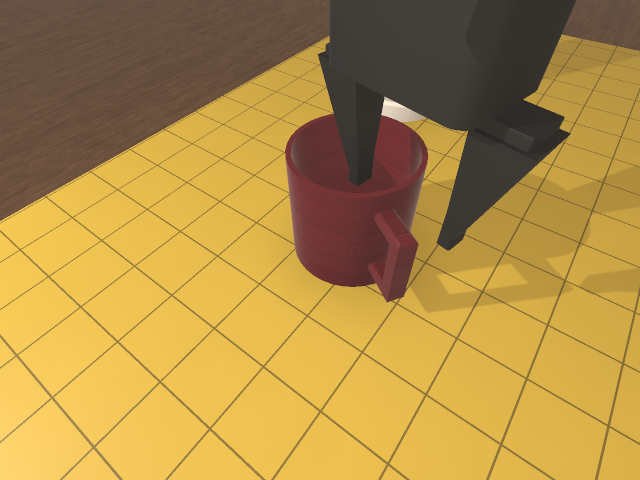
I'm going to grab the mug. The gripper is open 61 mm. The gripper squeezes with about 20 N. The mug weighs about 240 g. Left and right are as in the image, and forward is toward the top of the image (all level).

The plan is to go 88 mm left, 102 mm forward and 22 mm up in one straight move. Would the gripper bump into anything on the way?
Yes.
